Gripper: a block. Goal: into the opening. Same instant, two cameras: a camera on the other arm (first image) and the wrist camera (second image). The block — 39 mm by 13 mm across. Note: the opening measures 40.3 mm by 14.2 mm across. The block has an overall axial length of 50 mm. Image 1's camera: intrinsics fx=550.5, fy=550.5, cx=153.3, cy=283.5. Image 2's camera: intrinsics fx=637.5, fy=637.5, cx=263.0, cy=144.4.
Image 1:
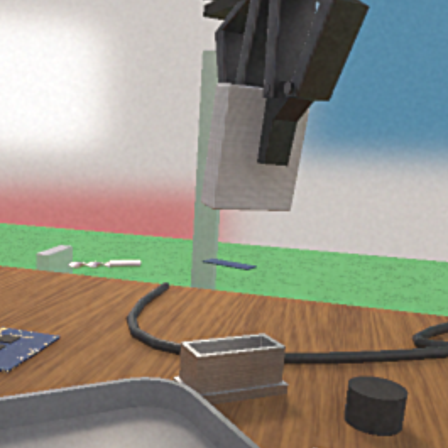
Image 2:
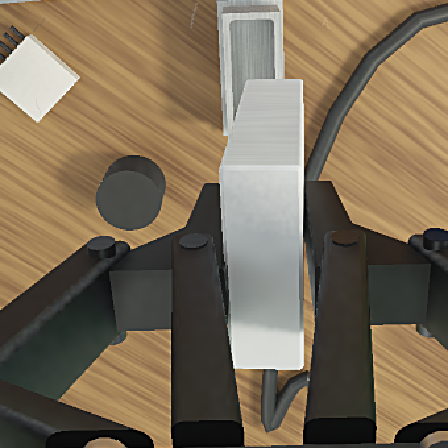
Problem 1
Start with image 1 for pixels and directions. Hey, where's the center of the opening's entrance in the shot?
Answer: [233, 344]

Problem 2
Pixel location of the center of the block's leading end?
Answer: [245, 207]

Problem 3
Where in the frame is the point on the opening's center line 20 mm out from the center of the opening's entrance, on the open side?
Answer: [236, 303]

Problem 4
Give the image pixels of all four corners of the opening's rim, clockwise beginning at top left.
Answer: [186, 343], [262, 335], [278, 345], [200, 354]

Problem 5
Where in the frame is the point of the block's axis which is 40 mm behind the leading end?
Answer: [260, 113]

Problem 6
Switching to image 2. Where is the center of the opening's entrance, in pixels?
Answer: [253, 81]

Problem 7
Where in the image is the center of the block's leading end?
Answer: [276, 158]

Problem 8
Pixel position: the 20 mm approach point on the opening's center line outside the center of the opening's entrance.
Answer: [255, 97]

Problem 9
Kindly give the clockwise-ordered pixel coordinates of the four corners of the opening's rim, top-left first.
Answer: [229, 20], [274, 18], [276, 139], [234, 140]

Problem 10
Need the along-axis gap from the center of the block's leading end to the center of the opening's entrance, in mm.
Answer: 62.8 mm

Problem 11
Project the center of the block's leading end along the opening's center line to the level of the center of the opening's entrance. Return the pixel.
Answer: [264, 91]

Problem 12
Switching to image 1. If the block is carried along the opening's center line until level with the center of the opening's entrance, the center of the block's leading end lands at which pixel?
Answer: [235, 341]

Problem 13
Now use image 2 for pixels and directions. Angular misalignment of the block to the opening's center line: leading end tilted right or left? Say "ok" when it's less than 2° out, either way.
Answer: Right

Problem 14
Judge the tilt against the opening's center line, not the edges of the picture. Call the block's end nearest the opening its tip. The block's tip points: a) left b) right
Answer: b

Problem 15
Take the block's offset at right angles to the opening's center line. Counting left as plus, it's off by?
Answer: -3.6 mm

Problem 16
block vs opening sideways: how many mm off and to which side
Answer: 3.6 mm, right

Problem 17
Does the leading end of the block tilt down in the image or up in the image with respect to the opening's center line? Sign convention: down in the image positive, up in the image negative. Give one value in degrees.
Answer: -2

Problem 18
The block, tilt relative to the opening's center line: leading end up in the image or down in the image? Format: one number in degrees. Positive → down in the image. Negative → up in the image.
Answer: -2

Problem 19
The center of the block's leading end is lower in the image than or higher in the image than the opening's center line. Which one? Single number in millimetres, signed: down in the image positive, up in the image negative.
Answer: 3.3

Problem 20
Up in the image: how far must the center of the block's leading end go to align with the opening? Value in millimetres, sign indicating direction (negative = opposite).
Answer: 3.3

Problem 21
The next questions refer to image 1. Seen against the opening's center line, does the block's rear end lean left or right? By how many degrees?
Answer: Right, 5°

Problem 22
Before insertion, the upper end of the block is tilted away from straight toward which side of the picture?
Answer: Right
